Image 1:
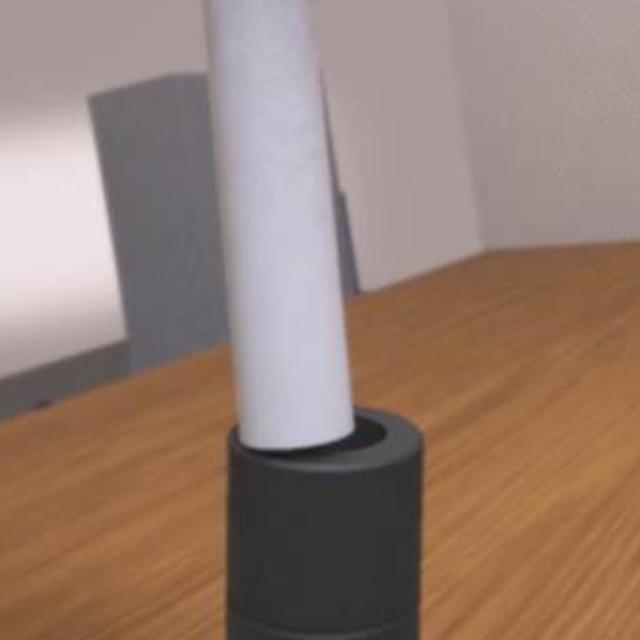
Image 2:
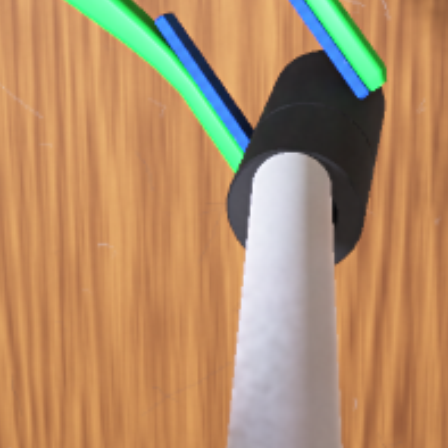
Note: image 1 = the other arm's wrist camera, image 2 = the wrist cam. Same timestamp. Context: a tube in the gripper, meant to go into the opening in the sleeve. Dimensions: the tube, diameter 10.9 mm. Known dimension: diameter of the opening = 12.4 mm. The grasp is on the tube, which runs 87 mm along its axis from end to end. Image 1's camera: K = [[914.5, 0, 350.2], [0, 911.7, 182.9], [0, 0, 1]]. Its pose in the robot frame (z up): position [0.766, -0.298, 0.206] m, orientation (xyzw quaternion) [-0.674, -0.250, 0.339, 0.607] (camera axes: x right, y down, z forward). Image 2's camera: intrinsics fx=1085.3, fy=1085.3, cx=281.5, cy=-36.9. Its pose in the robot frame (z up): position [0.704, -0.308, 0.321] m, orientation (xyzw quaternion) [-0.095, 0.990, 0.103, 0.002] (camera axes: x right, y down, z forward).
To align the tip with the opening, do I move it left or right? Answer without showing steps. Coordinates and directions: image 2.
right
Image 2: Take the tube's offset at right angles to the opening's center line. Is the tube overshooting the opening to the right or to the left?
left
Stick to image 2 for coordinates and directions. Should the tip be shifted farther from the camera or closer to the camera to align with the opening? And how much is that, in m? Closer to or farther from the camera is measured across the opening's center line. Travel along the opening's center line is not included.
farther, 0.0043 m
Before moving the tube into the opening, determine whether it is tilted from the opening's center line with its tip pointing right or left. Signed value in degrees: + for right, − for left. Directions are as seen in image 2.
-8
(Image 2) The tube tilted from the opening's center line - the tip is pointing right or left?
left
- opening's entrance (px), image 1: [326, 431]
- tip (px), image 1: [297, 433]
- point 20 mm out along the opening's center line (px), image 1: [329, 232]
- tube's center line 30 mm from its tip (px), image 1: [269, 124]
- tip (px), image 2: [291, 187]
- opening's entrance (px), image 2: [294, 213]
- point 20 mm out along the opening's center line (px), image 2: [268, 295]
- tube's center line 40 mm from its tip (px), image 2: [286, 378]
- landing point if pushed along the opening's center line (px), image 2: [292, 184]
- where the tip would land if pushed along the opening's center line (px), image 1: [297, 442]
